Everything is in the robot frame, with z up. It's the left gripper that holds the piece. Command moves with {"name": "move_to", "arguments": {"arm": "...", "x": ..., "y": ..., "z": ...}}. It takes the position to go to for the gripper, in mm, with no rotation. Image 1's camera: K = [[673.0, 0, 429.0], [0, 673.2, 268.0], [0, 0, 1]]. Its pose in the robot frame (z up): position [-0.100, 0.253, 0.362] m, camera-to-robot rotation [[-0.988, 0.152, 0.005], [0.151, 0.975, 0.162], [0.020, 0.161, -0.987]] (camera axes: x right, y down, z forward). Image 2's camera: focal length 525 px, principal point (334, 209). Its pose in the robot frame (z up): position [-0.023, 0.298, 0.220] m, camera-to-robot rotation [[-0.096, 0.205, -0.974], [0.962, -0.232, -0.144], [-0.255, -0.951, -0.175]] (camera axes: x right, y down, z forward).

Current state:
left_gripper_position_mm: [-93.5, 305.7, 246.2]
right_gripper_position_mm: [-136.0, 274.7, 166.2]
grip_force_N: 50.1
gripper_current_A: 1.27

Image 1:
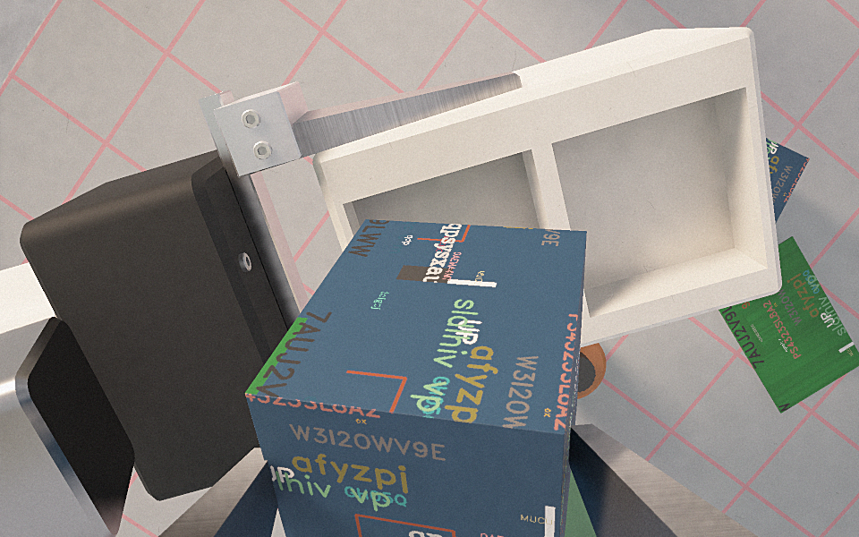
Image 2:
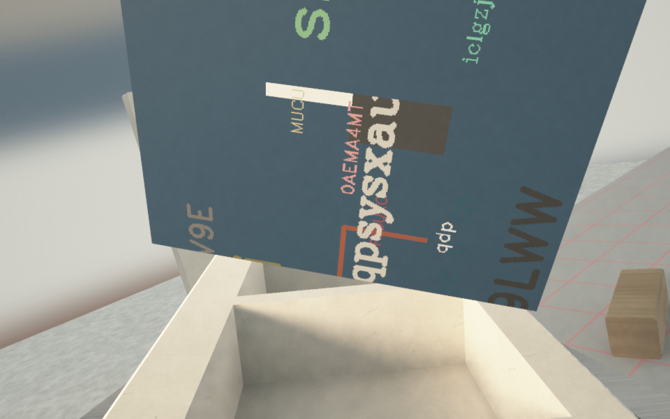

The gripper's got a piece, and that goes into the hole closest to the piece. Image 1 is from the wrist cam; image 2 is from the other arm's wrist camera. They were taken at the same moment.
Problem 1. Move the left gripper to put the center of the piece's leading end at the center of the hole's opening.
{"name": "move_to", "arguments": {"arm": "left", "x": -93.1, "y": 297.8, "z": 219.5}}
